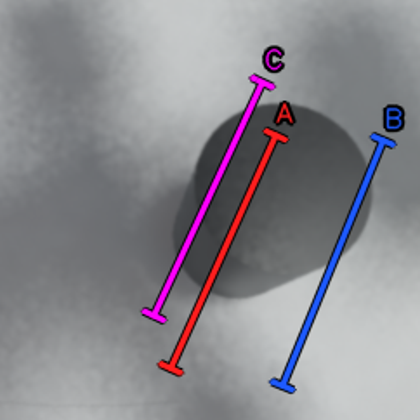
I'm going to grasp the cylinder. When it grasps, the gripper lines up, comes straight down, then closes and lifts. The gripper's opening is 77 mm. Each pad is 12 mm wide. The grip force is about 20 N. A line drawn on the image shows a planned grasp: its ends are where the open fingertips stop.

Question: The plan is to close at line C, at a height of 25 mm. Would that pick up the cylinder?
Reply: Yes.
